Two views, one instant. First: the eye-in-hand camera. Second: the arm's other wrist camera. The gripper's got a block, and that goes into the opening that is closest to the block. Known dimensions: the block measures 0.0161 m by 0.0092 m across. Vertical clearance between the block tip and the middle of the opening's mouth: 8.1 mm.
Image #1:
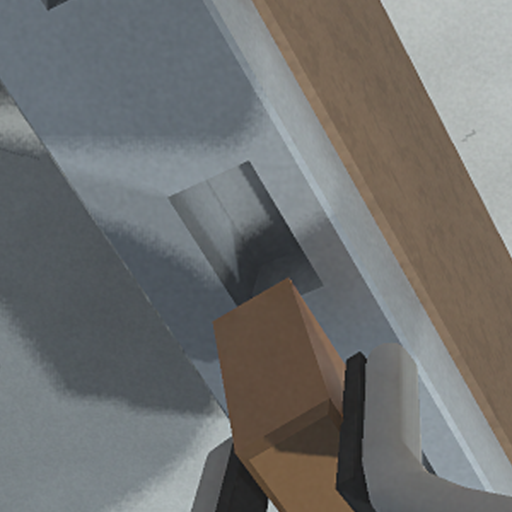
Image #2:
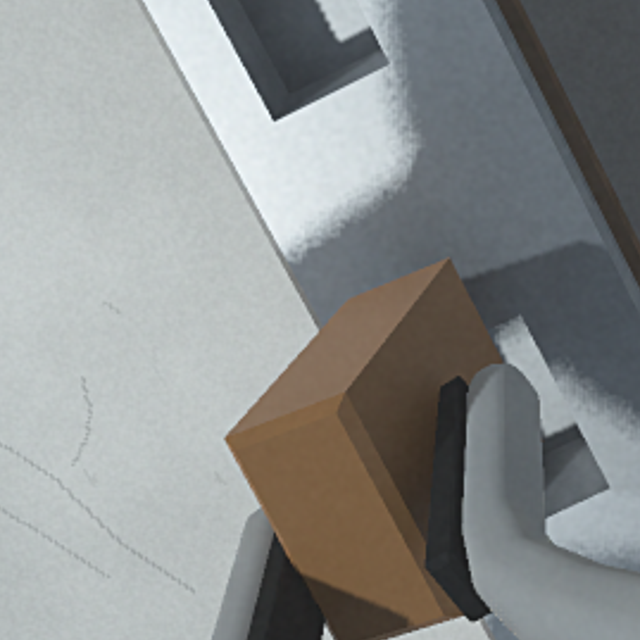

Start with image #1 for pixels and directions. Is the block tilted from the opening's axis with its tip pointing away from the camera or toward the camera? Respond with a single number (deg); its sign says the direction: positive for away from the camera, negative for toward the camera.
8.4
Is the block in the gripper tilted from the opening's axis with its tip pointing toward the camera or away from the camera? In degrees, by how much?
Away, 8.4°
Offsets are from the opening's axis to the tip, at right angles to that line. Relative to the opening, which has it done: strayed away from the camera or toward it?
away
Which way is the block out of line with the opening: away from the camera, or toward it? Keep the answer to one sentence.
It is out of line away from the camera.
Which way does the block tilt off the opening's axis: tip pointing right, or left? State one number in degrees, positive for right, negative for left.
-14.2
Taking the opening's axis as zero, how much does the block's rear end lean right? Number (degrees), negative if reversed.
14.2
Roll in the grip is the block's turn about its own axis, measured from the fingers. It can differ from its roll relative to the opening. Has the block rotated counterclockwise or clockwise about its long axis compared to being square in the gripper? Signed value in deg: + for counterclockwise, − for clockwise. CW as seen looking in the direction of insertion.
-8.1
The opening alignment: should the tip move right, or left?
Left
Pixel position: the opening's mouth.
[246, 242]
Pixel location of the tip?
[286, 350]
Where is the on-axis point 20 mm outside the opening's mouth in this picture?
[212, 344]
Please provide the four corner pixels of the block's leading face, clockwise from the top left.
[222, 319], [284, 283], [347, 380], [288, 415]
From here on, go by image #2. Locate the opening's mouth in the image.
[510, 429]
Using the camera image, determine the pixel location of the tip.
[448, 365]
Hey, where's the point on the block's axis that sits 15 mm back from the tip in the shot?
[388, 457]
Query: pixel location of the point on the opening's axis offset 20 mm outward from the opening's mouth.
[522, 544]
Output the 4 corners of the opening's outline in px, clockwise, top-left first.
[407, 369], [520, 314], [610, 488], [500, 539]
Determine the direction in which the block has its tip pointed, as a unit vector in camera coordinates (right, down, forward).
[0.26, -0.27, 0.93]
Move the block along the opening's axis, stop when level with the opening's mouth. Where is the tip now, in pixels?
[447, 329]
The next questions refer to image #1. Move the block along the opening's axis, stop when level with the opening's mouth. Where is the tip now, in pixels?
[295, 310]
